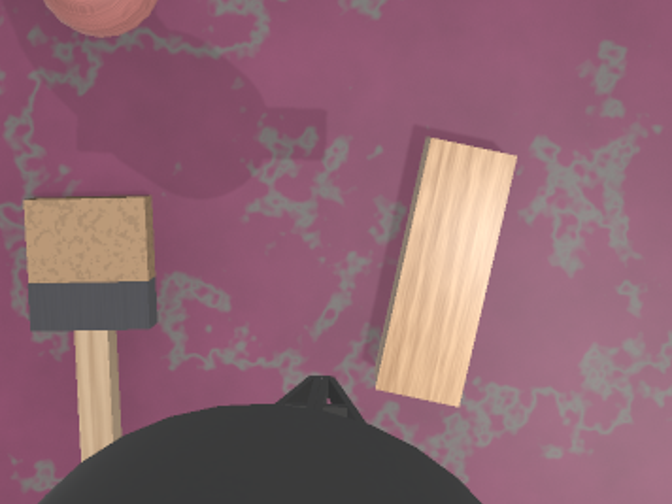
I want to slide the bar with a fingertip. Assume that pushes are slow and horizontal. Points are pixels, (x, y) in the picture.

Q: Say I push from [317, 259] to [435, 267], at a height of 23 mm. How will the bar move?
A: It slides along with almost no turn.
